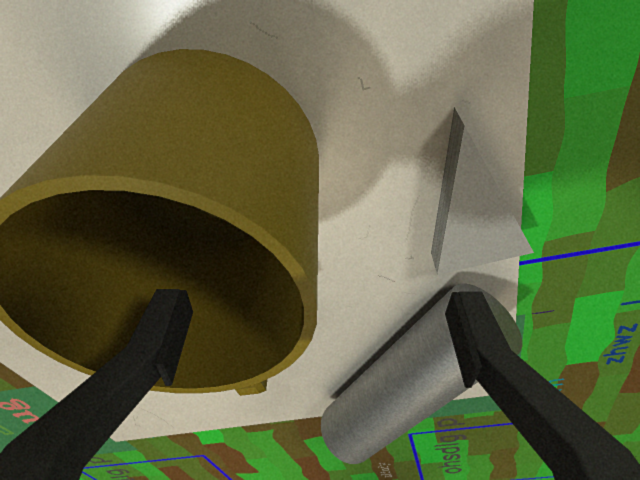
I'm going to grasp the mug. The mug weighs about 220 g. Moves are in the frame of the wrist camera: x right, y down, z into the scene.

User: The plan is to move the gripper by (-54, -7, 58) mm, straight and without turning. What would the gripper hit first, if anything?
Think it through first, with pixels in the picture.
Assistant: Path of the gripper's tip: (319, 301) to (198, 266)
Height above the table: 65 mm to 18 mm
After 28 mm, a finger hits the mug at (78, 364).
Answer: The mug

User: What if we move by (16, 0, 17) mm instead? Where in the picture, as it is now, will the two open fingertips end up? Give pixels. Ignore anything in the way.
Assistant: (253, 293) and (480, 295)

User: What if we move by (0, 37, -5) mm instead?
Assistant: (185, 431) and (453, 433)
